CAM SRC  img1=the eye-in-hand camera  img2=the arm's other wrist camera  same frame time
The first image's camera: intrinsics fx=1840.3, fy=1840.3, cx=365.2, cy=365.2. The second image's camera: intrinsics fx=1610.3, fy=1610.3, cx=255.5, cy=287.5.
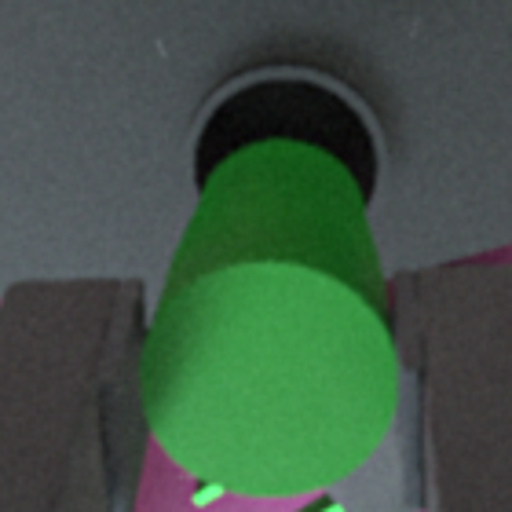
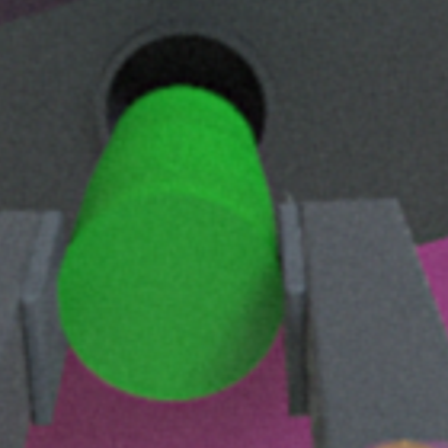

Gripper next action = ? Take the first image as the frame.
It's lined up and straight, so push it straight in.
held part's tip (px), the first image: (281, 220)
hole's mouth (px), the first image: (285, 168)
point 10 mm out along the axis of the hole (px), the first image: (283, 198)
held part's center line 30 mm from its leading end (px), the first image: (272, 338)
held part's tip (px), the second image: (182, 158)
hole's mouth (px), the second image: (186, 112)
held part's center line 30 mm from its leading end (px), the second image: (174, 260)
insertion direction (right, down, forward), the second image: [-0.01, -0.41, 0.91]
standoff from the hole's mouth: 17.1 mm
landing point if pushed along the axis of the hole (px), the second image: (186, 112)
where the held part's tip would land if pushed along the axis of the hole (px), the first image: (285, 168)
